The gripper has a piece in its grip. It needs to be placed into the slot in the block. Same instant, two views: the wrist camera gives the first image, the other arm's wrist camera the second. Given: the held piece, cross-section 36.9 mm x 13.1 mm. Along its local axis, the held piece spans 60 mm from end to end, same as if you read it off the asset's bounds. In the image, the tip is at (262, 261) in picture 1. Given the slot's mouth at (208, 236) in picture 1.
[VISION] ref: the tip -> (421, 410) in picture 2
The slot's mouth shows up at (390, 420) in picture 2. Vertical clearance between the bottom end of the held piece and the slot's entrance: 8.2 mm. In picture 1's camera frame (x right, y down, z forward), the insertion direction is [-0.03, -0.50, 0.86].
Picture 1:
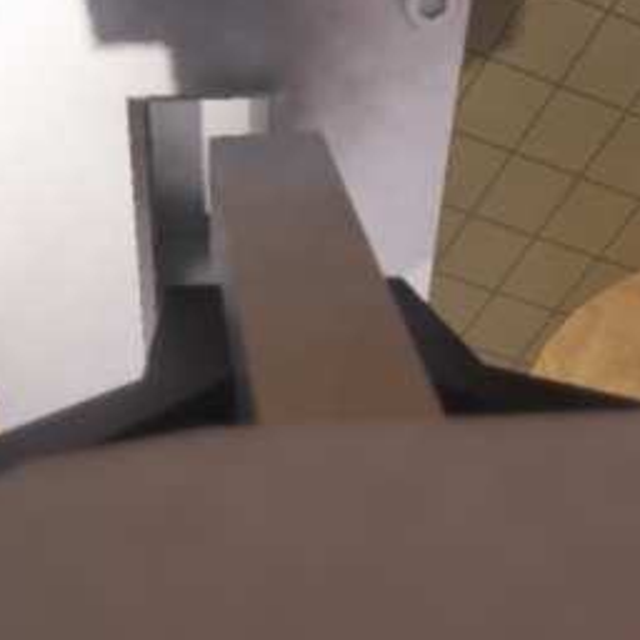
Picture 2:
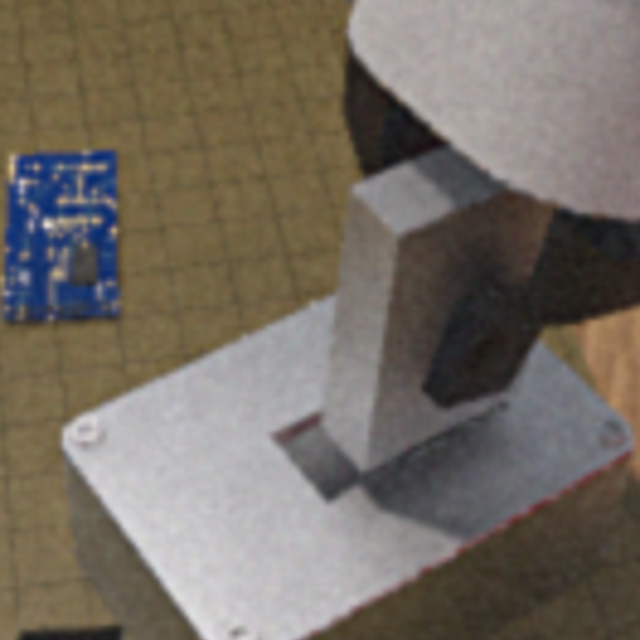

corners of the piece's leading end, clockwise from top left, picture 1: (208, 134), (320, 128), (308, 368), (212, 374)
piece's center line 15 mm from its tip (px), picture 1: (281, 341)
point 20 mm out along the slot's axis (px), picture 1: (217, 340)
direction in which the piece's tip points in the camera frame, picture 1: [-0.06, -0.47, 0.88]
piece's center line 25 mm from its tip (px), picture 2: (438, 319)
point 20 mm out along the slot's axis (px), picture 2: (396, 351)
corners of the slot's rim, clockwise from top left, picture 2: (283, 437), (446, 354), (495, 403), (330, 492)
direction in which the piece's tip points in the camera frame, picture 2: [-0.02, 0.66, 0.75]
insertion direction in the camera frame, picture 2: [0.02, 0.67, 0.74]
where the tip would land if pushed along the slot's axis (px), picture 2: (418, 437)
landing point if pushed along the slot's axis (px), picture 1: (256, 223)
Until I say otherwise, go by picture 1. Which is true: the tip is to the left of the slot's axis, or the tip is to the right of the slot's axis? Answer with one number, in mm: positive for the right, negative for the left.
7
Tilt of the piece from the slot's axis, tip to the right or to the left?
left
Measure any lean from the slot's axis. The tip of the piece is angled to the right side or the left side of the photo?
It is angled to the left side.
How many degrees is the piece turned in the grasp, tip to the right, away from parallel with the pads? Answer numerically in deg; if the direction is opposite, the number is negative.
-2
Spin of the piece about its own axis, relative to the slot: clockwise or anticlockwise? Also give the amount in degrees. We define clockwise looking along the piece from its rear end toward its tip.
0°
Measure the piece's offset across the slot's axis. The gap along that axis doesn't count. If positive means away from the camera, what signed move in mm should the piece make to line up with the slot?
+1 mm
